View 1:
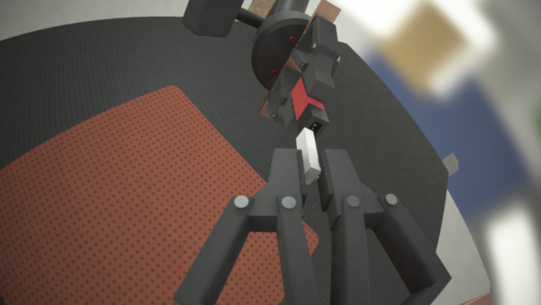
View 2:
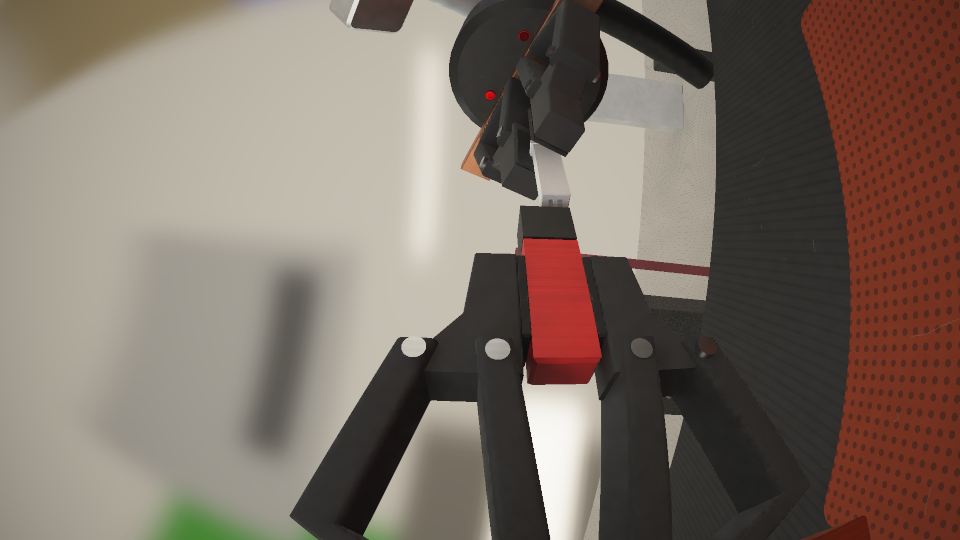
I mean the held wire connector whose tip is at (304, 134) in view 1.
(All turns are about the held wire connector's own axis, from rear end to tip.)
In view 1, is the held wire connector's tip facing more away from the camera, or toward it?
away
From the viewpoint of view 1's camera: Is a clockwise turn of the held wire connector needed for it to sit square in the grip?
no
